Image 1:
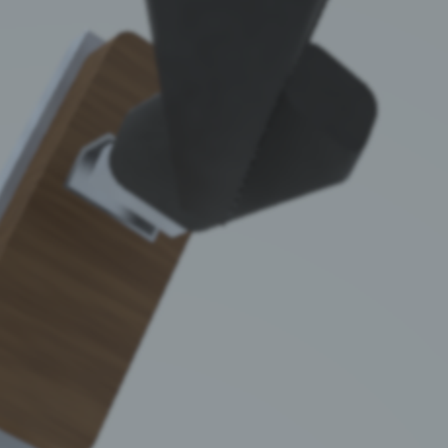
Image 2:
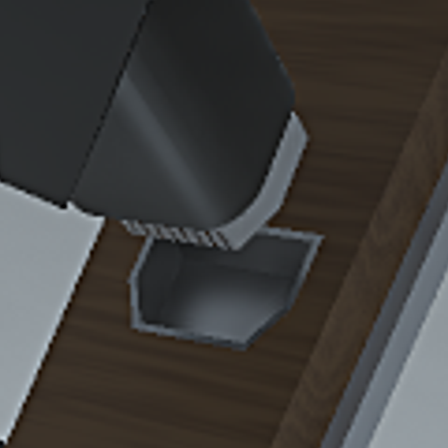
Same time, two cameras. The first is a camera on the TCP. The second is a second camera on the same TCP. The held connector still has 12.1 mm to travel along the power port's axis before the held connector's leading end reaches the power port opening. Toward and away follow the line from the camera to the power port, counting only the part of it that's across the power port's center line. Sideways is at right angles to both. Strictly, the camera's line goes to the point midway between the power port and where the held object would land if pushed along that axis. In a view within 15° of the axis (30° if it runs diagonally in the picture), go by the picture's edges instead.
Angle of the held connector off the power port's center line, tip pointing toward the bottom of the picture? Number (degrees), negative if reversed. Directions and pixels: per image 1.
+1
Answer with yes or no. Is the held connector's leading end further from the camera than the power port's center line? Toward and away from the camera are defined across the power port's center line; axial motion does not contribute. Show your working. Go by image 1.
Image 1: tip at (142, 182), power port at (124, 183)
Image 2: tip at (206, 186), power port at (213, 281)
Let g be the gap along the axis, d the offset away from image 1's camera, and s the offset downward in image 1
s ≈ 1.1 mm
In image 1 it looks 2.8 mm out along the axis: 0.49 g + 0.87 d = 2.8
In image 2 it looks 8.3 mm out along the axis: 0.58 g - 0.11 d + 0.81 s = 8.3
Solving: g = 12.1 mm, d = -3.6 mm
Answer: no
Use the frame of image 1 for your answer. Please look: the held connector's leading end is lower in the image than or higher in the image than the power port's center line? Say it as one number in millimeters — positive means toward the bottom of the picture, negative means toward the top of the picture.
+1.1
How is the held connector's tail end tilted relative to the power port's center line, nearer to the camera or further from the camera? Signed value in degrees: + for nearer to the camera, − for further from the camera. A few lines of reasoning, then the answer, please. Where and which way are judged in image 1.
Tip at (142, 182)
30 mm back along its center line: (251, 131)
If it were straight, that would be at (239, 141)
The difference has a component of 15.6 px further from the camera
At about 5.59 px/mm, that's 15.6 / 5.59 = 2.8 mm
Its tail end leans asin(2.8 / 30) = 5° that way, so its tip points nearer to the camera
Answer: -5
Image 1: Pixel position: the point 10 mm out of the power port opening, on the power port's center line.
(150, 171)
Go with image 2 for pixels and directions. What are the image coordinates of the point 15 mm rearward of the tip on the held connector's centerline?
(153, 105)
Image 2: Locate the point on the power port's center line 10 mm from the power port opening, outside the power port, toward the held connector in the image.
(187, 228)
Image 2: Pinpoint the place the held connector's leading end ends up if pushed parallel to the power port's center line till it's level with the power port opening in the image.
(236, 252)
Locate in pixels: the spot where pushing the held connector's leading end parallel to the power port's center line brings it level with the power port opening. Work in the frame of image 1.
(110, 196)
